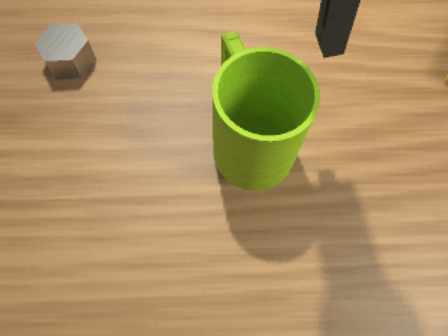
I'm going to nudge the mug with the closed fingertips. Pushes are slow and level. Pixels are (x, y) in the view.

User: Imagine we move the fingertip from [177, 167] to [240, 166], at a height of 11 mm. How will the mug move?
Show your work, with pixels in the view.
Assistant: In the view, it goes mostly right.
The center of mass is at [254, 121]. Projected to the push's height, it's at [251, 138].
The push's line passes below the center of mass.
Pushing right, below the center of mass, turns it counterclockwise.
Answer: It slides, and turns counterclockwise by about 20° (seen from above).
